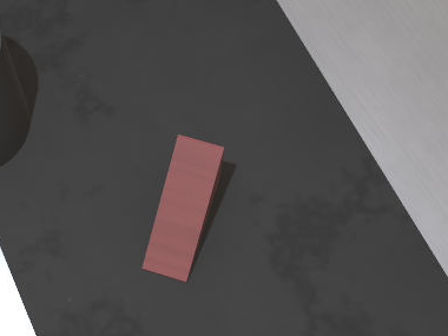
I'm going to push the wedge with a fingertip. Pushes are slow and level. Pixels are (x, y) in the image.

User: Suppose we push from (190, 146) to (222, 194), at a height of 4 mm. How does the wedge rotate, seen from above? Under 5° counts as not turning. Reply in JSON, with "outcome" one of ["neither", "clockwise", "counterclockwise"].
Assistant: {"outcome": "clockwise"}

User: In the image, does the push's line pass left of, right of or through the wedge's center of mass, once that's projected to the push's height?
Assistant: Right of it

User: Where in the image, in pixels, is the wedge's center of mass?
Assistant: (187, 198)

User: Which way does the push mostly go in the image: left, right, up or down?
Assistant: down
